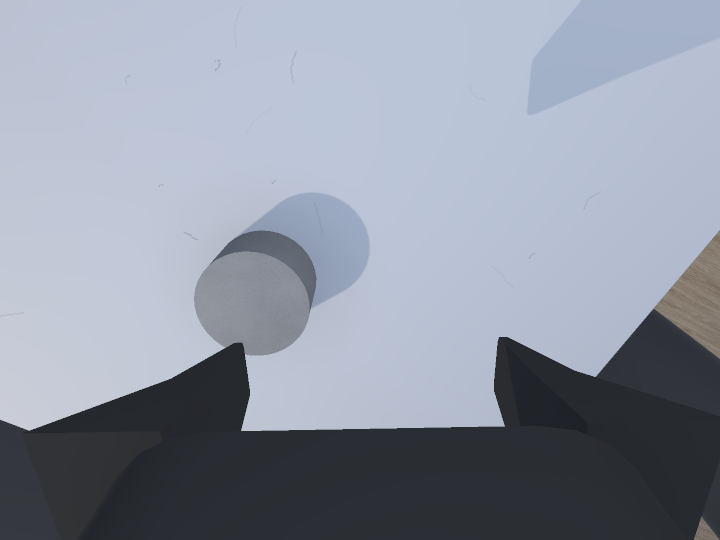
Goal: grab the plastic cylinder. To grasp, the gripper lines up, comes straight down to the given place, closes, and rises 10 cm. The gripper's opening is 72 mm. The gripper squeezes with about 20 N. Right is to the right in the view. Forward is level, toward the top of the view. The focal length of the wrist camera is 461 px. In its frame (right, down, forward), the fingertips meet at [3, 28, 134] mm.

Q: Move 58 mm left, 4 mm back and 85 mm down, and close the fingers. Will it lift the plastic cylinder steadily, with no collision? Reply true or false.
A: true
